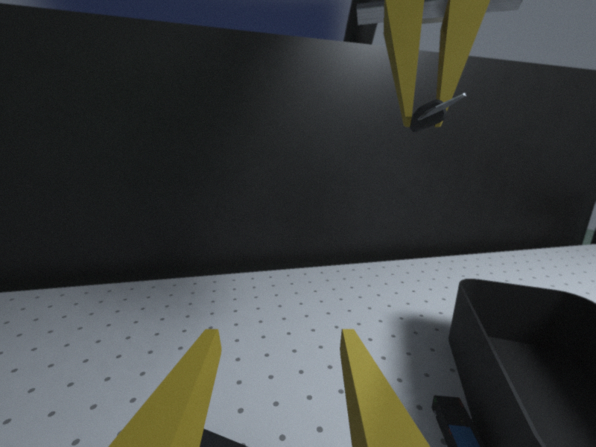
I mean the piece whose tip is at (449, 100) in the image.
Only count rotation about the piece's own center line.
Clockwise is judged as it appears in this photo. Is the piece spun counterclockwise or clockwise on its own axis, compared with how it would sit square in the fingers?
counterclockwise
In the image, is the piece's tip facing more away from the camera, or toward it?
toward
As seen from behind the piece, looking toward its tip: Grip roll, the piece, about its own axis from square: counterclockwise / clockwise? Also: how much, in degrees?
clockwise, 26°
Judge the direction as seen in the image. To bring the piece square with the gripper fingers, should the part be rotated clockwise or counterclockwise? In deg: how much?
clockwise, 26°
